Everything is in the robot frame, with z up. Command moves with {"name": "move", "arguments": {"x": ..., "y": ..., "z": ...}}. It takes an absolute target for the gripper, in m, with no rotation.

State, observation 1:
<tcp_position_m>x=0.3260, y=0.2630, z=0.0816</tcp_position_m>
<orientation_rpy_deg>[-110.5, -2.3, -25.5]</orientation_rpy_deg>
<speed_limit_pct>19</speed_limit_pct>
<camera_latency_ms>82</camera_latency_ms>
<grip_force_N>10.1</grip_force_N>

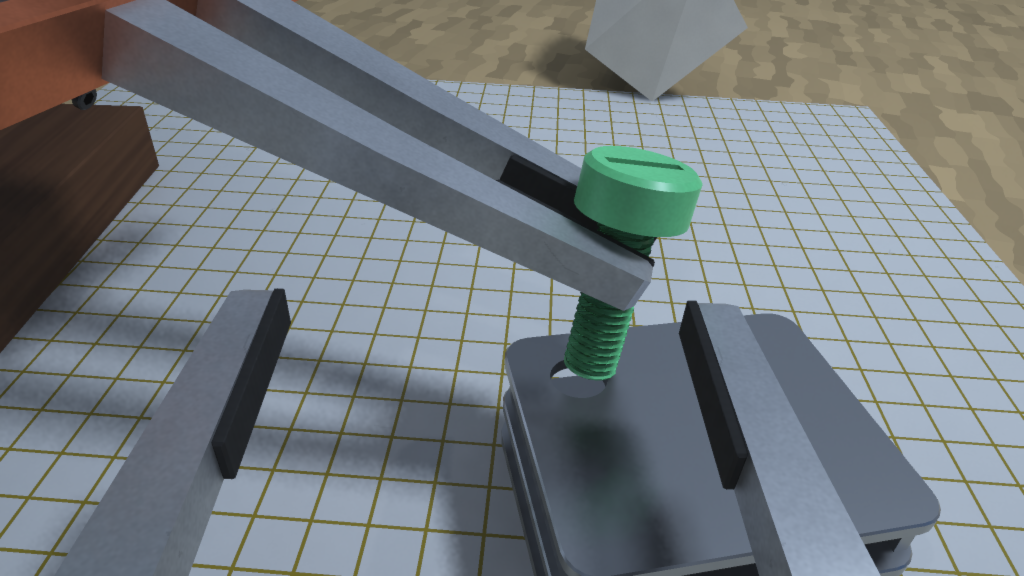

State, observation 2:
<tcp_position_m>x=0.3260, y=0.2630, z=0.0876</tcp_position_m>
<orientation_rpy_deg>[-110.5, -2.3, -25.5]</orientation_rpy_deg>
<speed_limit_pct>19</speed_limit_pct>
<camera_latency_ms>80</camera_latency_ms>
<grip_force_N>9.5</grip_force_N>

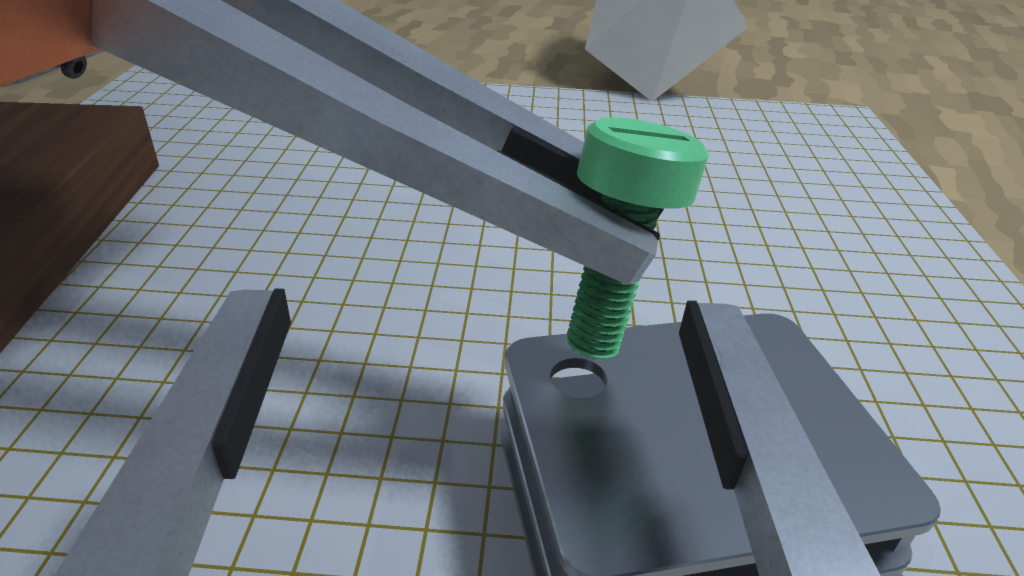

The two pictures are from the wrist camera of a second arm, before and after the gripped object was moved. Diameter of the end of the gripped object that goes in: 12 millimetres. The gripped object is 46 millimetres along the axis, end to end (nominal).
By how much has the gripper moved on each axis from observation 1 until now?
x=0.0000, y=0.0000, z=0.0060
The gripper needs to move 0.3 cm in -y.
{"name": "move", "arguments": {"x": 0.3260, "y": 0.2600, "z": 0.0876}}
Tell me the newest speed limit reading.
19%
